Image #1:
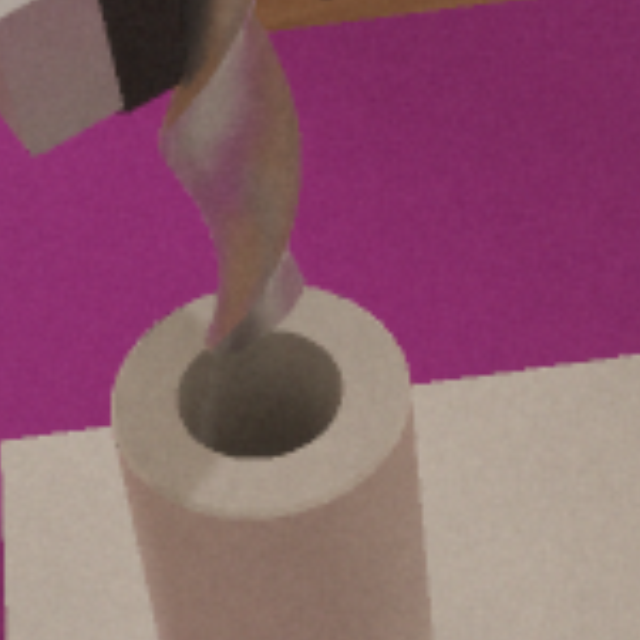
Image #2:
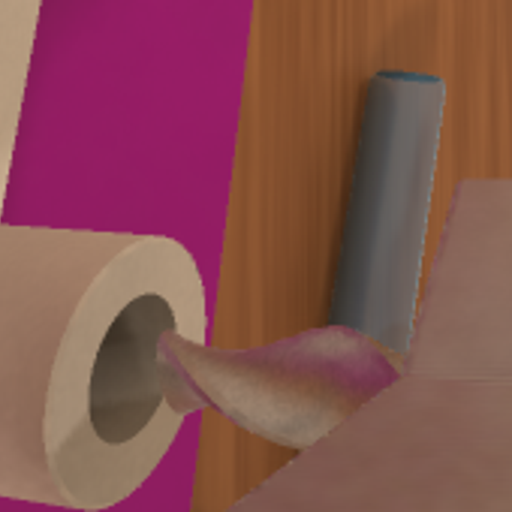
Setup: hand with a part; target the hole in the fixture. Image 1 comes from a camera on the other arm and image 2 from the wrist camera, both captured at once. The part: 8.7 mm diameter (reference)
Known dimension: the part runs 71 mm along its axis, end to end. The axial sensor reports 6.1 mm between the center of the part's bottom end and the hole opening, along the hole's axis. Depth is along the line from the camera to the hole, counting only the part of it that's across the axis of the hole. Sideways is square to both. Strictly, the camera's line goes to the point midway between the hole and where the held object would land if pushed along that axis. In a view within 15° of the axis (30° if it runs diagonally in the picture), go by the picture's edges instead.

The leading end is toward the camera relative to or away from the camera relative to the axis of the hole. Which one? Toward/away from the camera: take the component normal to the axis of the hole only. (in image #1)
away

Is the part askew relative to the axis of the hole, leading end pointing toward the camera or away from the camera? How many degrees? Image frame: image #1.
away, 2 deg

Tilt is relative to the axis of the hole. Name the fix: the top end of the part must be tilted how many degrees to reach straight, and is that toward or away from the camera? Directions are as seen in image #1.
2 degrees away from the camera
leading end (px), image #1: (254, 311)
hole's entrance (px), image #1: (259, 393)
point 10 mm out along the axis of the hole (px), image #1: (244, 294)
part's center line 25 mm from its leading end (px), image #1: (215, 46)
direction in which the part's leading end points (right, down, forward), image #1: [0.05, 0.65, 0.76]
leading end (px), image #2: (175, 372)
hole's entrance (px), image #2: (134, 366)
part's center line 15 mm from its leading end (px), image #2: (324, 386)
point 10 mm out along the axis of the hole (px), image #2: (225, 377)
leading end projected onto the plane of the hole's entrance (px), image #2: (120, 365)
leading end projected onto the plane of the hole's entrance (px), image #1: (263, 370)
